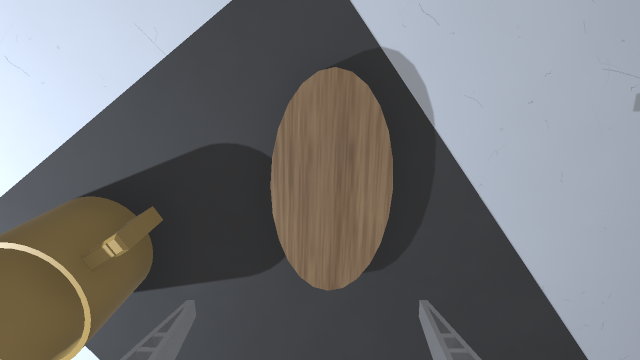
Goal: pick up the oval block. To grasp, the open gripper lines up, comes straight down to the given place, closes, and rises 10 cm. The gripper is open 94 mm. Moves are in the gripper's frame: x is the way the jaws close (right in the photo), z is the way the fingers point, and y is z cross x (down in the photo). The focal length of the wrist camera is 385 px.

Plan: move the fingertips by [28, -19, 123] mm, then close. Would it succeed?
No

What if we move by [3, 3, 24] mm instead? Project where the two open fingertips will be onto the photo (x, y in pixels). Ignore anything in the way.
[217, 284] and [412, 284]

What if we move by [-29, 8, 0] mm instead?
[130, 323] and [350, 324]

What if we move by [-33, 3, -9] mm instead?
[107, 328] and [340, 328]

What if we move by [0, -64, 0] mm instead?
[178, 159] and [428, 157]
